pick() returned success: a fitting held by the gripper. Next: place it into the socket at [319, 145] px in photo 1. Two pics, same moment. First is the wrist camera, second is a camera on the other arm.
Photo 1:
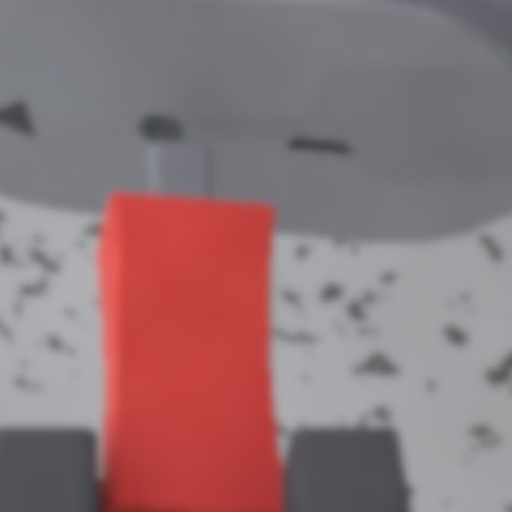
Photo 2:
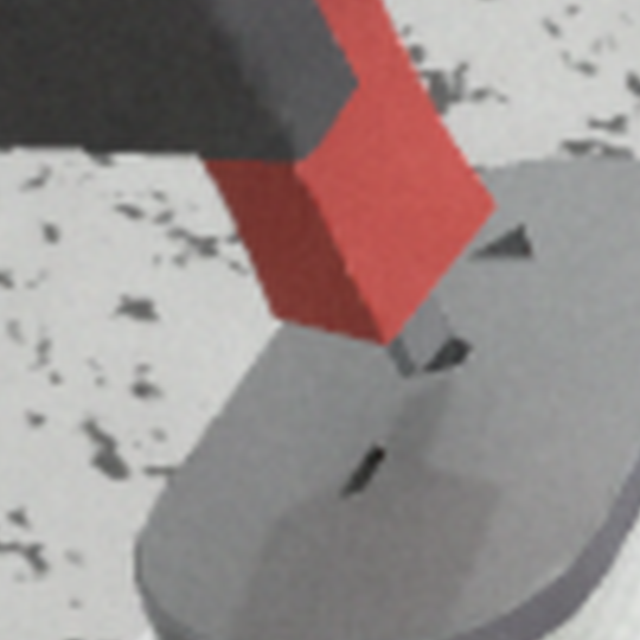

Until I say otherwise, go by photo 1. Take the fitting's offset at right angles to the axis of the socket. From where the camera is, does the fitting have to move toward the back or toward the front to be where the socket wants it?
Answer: front
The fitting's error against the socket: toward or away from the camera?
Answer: Away
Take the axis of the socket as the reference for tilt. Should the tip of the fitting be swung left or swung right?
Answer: It should be swung right.
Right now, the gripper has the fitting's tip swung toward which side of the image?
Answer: Left
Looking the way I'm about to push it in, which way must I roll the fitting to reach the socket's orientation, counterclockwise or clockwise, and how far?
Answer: Counterclockwise, 18°.
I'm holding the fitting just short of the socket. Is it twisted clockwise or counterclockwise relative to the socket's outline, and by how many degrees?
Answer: Clockwise, 18 degrees.
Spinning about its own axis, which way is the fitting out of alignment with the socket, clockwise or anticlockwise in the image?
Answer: It's out clockwise.
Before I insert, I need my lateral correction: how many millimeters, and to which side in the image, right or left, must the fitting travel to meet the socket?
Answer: 9 mm, right
